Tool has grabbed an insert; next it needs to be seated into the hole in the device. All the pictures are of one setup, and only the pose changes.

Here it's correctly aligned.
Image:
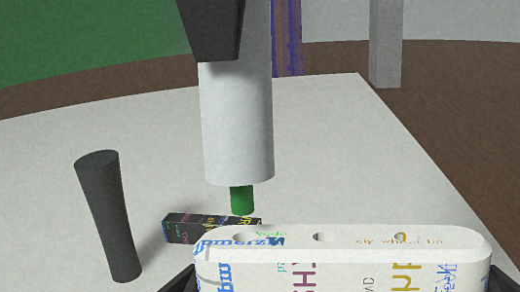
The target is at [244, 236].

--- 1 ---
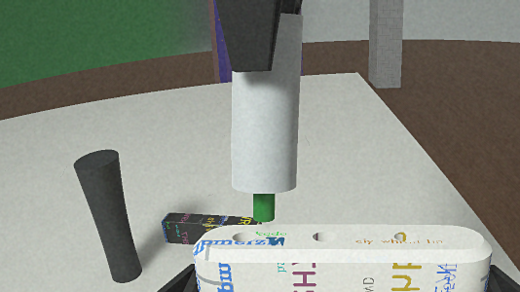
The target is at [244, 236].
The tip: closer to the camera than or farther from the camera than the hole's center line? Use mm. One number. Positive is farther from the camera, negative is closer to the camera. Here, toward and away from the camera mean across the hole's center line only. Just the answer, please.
+6.3

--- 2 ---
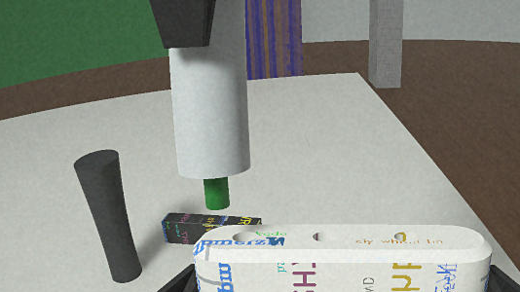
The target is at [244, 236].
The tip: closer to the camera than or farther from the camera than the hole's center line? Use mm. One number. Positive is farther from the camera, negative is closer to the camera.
-3.5

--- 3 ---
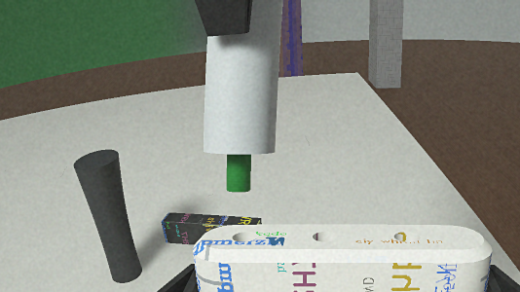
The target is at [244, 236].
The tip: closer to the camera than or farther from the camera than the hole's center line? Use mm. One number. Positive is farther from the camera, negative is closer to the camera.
-2.9

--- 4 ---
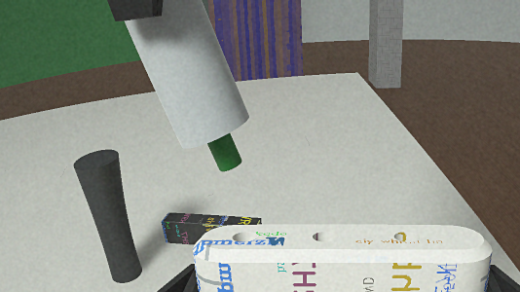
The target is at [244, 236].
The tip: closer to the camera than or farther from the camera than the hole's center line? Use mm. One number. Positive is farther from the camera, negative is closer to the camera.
-2.7

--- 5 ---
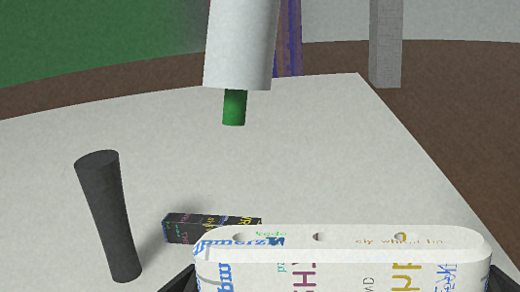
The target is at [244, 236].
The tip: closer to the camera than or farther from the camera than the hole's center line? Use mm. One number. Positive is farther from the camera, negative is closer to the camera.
+6.4

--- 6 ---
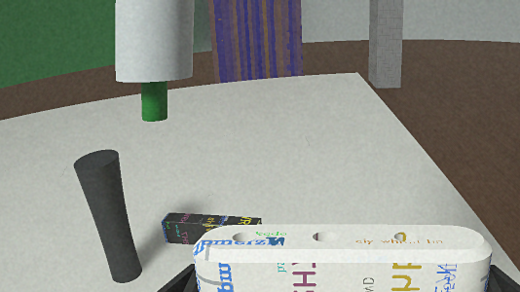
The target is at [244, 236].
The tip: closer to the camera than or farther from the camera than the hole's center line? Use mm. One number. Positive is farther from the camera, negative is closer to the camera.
-4.1

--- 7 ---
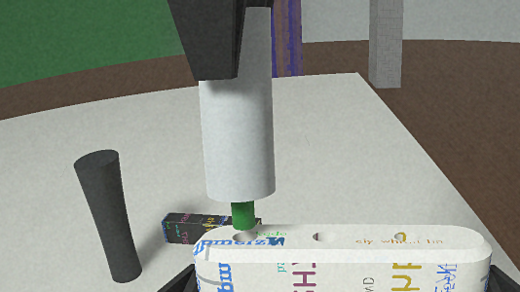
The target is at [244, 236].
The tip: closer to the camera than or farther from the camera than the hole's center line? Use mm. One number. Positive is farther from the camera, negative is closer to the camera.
0.0
